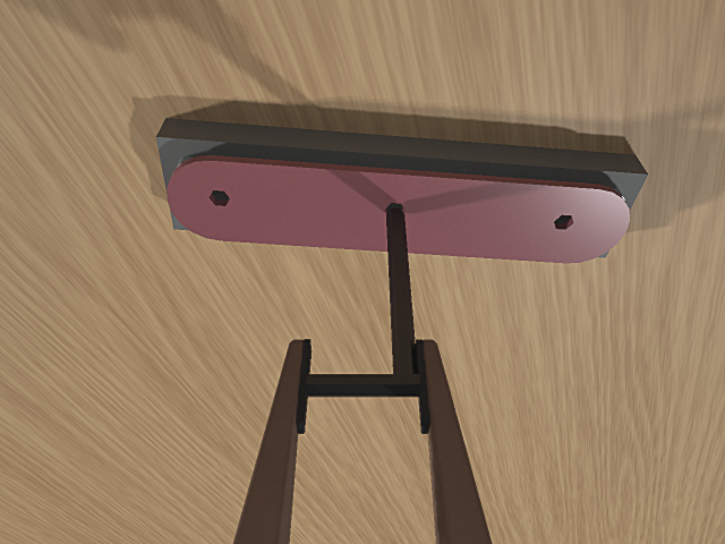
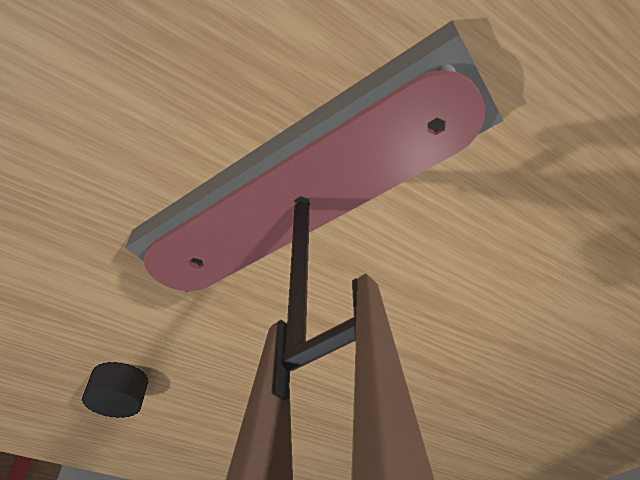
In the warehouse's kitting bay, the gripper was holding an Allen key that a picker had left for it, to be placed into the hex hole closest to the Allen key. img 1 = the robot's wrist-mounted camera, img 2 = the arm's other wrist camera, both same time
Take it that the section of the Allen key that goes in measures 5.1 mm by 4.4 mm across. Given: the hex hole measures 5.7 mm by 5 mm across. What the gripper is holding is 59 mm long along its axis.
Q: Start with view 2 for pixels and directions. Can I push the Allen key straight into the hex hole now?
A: Not yet. Twist the Allen key 4.7° clockwise, as seen from its tail end. Then push it straight in.
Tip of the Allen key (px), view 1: (395, 213)
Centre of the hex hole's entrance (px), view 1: (395, 210)
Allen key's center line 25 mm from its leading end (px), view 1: (399, 277)
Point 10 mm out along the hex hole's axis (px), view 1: (396, 233)
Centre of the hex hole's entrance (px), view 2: (301, 203)
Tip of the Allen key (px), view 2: (302, 206)
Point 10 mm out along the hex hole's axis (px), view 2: (301, 223)
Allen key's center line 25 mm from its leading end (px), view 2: (299, 263)
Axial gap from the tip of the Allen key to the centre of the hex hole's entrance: 0.16 cm
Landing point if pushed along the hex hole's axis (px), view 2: (302, 203)
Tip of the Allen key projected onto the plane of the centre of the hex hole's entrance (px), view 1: (395, 210)
